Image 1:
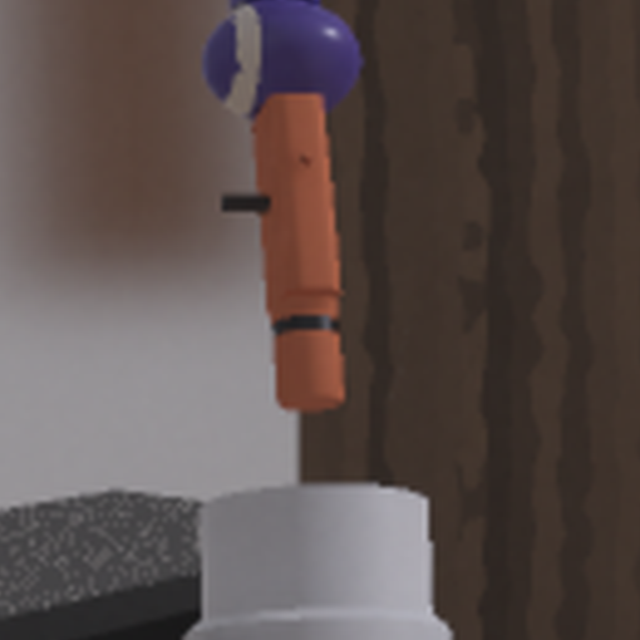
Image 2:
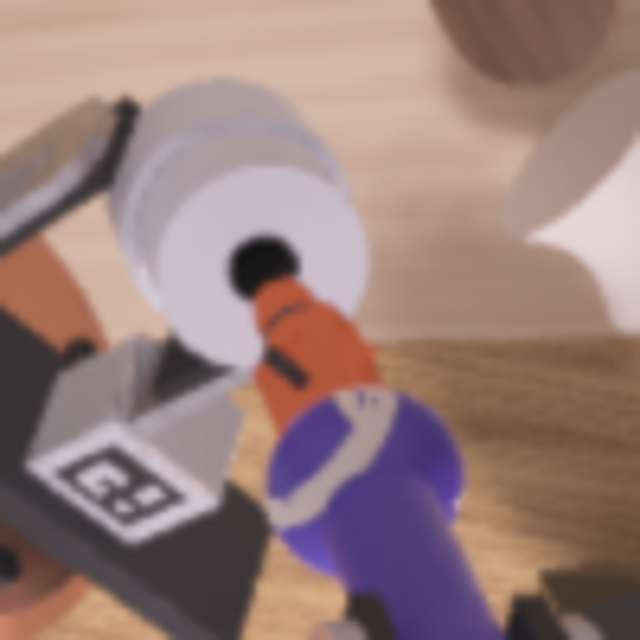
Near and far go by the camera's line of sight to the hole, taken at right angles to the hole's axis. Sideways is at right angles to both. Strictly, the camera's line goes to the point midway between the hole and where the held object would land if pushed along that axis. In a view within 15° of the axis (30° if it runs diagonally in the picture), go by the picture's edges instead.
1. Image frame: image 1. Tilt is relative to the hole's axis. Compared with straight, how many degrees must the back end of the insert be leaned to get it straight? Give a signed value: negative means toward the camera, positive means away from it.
+1.7°
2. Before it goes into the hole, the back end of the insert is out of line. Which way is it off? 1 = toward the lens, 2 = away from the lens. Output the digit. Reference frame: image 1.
1
